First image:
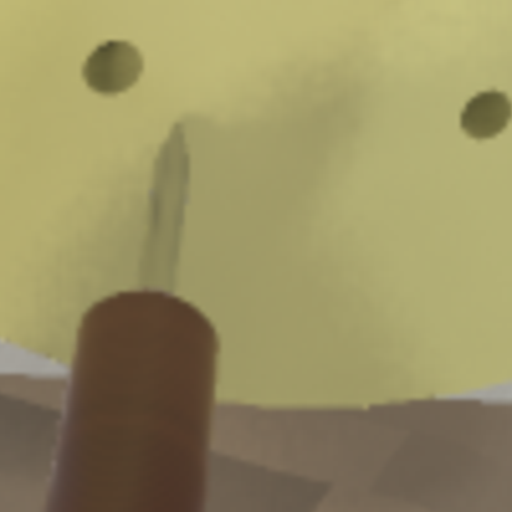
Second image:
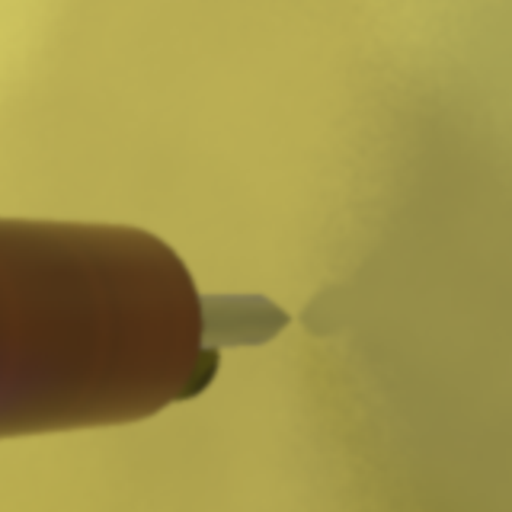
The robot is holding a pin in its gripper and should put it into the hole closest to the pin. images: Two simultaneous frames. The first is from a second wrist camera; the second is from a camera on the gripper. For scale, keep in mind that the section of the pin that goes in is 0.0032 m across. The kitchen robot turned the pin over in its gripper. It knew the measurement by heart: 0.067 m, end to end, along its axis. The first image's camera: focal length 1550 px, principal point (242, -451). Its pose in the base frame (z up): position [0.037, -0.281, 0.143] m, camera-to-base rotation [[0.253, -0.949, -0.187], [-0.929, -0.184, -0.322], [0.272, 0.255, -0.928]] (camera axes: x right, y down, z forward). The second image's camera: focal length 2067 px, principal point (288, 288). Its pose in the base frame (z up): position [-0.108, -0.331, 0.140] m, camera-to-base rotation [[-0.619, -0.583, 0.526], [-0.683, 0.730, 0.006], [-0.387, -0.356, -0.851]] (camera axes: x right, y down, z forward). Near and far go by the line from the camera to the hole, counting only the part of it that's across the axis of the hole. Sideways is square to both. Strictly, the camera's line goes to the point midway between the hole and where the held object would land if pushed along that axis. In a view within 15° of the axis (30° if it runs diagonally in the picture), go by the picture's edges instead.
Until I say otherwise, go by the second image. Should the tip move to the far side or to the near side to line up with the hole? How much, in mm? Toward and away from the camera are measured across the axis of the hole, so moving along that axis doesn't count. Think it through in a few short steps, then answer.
The second image: tip at (288, 318), hole at (182, 362)
The first image: tip at (177, 122), hole at (113, 67)
Let g be the gap along the axis, d the offset away from the second image's camera, and s the offset downward in the second image
s ≈ -6.5 mm
In the second image it looks -3.7 mm out along the axis: 0.54 g + 0.84 d + 0.04 s = -3.7
In the first image it looks 6.5 mm out along the axis: 0.58 g - 0.74 d - 0.35 s = 6.5
Solving: g = 1.1 mm, d = -4.8 mm
Answer: Far side, 4.8 mm

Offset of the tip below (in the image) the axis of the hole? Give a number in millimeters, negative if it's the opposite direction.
-6.5

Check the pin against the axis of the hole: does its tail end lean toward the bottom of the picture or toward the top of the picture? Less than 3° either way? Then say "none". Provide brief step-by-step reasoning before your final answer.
Tip at (288, 318)
30 mm back along its center line: (43, 326)
If it were straight, that would be at (65, 120)
The difference has a component of 172.6 px toward the bottom of the picture
At about 19.41 px/mm, that's 172.6 / 19.41 = 8.9 mm
Its tail end leans asin(8.9 / 30) = 17° that way, so its tip points toward the top of the picture
Answer: Down
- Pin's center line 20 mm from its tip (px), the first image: (152, 311)
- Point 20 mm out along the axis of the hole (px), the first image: (164, 216)
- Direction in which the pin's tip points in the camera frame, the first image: [0.06, -0.39, 0.92]
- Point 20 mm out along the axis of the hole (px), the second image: (33, 249)
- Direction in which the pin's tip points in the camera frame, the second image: [0.42, 0.00, 0.91]
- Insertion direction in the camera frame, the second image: [0.39, 0.36, 0.85]
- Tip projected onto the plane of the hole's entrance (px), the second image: (294, 324)
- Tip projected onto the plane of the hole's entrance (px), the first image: (175, 115)

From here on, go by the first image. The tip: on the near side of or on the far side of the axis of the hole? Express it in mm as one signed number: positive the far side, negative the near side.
+7.3
